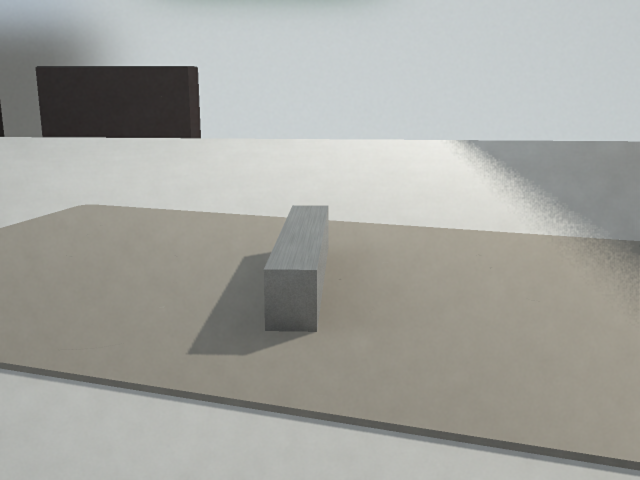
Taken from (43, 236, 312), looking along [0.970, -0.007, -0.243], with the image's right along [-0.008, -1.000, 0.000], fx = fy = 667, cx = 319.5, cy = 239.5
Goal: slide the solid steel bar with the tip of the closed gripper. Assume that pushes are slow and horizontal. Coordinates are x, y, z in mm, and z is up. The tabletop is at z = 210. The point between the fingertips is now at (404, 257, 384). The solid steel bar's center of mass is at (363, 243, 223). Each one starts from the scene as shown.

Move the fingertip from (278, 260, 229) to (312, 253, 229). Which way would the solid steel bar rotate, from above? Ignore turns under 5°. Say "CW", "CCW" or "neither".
neither

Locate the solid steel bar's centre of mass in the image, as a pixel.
(302, 256)

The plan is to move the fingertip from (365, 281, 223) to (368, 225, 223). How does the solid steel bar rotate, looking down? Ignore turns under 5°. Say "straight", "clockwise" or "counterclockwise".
clockwise

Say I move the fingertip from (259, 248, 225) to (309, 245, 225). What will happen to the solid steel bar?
It slides along with almost no turn.

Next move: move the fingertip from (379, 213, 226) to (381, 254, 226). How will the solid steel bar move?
It slides, and turns counterclockwise by about 25° (seen from above).

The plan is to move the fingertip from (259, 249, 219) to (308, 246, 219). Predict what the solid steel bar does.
It slides along with almost no turn.
